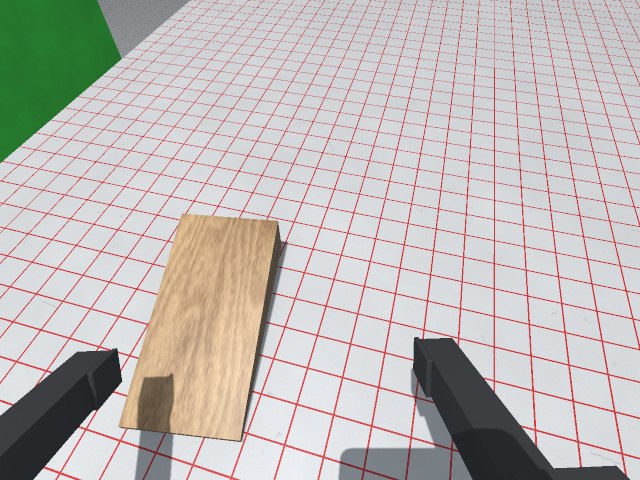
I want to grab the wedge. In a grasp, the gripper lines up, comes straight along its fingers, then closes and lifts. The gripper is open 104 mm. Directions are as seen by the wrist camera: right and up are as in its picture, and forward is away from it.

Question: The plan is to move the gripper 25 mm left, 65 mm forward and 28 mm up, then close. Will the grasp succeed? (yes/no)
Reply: yes
